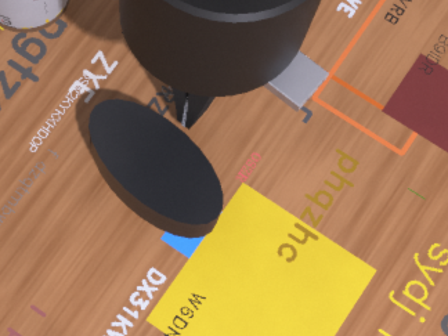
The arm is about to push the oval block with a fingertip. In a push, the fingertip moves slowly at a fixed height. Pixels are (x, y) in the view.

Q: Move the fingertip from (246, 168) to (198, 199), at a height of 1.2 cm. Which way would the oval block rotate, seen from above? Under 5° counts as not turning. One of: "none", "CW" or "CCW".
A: CW
